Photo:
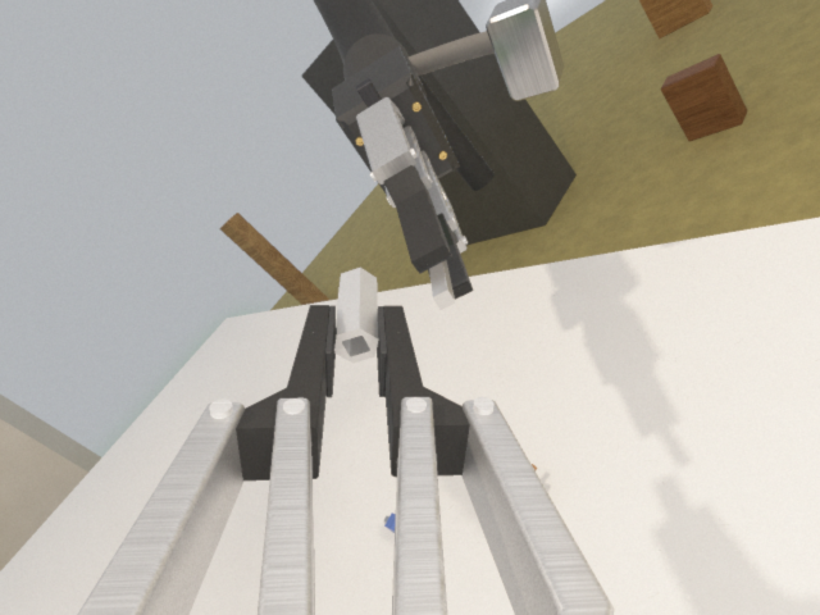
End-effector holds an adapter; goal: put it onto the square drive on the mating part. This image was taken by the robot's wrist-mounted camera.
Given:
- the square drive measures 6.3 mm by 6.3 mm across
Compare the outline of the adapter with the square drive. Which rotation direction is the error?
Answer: Clockwise
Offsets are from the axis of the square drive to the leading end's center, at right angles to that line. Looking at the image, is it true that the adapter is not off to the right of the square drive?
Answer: Yes
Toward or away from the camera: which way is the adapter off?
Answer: Toward the camera
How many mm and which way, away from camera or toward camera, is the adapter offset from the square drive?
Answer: 11 mm toward the camera.
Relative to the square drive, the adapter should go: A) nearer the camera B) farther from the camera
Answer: B
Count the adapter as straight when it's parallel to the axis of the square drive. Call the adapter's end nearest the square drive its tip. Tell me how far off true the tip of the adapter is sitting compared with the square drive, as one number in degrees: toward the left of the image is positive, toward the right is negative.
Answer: 2°
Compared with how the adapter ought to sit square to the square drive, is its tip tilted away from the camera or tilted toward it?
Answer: Toward it
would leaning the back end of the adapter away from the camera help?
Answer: no
